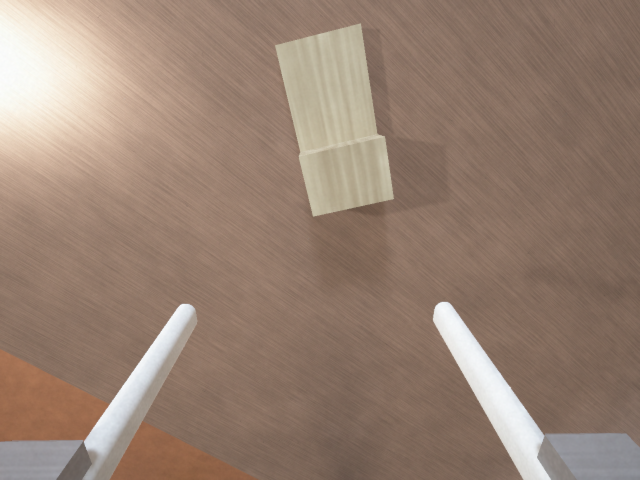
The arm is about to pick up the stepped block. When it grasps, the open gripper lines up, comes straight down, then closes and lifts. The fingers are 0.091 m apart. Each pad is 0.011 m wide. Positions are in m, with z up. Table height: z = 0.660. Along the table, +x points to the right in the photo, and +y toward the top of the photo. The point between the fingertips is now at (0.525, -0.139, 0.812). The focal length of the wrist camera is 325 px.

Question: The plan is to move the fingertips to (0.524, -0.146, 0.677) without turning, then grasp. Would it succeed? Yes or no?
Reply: No

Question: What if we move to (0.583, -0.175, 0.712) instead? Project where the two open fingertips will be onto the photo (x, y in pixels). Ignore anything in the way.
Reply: (332, 276) and (459, 275)

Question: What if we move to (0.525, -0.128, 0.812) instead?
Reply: (193, 290) and (436, 289)

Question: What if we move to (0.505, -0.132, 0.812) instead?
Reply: (140, 299) and (382, 297)

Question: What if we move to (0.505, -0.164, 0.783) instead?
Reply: (182, 324) and (366, 322)

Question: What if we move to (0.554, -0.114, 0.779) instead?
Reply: (277, 226) and (478, 225)

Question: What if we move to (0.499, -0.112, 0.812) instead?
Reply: (112, 251) and (370, 250)

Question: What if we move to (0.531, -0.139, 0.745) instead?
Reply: (245, 247) and (403, 247)

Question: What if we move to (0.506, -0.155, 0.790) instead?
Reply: (175, 318) and (371, 316)
